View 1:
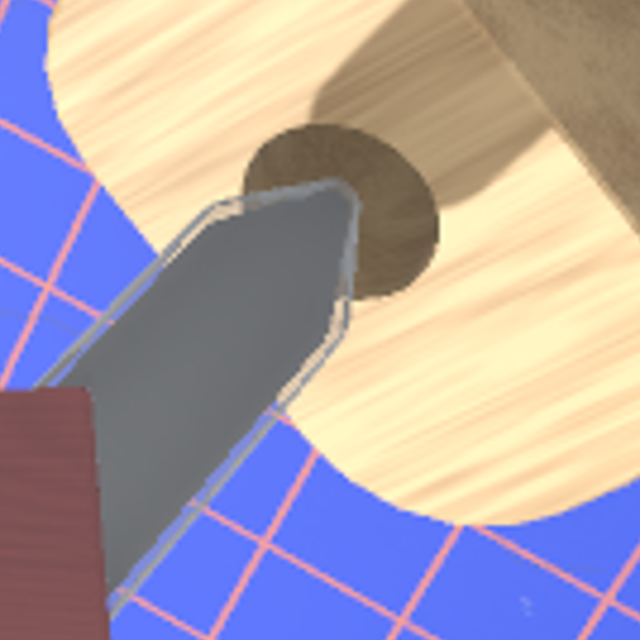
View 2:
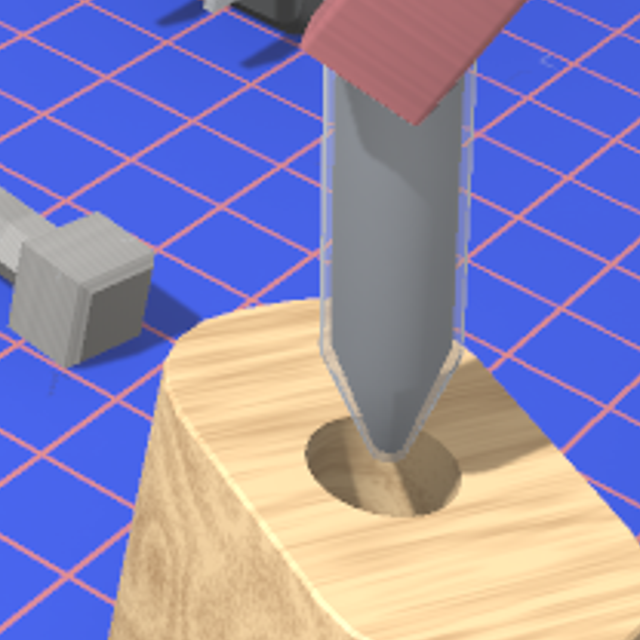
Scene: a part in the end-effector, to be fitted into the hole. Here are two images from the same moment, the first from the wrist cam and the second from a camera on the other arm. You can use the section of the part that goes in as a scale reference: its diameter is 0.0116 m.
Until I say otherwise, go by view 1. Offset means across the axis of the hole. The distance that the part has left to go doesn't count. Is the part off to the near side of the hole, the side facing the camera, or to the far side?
near
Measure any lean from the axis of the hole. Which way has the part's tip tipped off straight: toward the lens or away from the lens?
Toward the lens, by 4°.
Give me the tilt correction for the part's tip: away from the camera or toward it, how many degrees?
Away from the camera, 4°
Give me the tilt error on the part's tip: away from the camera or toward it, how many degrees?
Toward the camera, 4°
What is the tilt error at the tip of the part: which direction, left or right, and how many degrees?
Right, 10°
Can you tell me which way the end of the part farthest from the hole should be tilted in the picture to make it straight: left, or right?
Right
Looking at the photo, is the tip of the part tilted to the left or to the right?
To the right.
